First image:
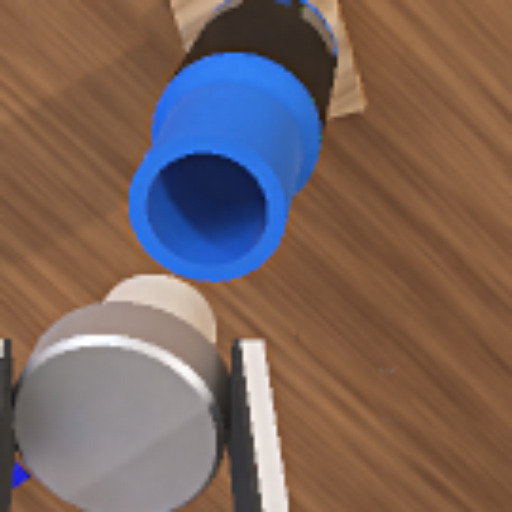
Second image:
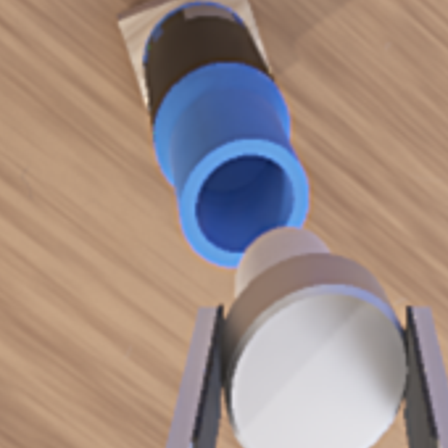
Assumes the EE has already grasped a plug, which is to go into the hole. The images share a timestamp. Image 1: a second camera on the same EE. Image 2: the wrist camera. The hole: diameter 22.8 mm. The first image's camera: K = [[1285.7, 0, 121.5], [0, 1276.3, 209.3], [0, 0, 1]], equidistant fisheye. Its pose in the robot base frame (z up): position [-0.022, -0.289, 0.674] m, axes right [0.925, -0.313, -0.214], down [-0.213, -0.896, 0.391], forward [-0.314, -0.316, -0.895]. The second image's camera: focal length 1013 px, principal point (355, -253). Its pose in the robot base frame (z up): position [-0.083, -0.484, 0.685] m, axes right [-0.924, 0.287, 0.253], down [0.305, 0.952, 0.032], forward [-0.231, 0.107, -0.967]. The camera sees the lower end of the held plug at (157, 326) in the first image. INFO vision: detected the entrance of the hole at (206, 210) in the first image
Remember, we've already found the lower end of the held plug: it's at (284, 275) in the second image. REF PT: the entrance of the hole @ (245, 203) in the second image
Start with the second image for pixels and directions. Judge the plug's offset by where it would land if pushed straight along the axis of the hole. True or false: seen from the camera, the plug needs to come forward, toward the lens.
False
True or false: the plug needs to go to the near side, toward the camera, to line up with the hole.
False
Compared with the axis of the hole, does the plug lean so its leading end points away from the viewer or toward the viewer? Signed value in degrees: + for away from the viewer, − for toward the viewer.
0.0
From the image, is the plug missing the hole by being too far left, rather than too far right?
No
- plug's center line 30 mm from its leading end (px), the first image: (116, 427)
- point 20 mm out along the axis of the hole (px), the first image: (188, 255)
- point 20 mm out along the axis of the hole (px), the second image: (259, 248)
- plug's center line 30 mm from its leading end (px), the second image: (318, 374)
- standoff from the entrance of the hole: 38.3 mm
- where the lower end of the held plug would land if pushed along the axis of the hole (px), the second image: (253, 184)
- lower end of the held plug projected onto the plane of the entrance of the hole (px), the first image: (197, 229)
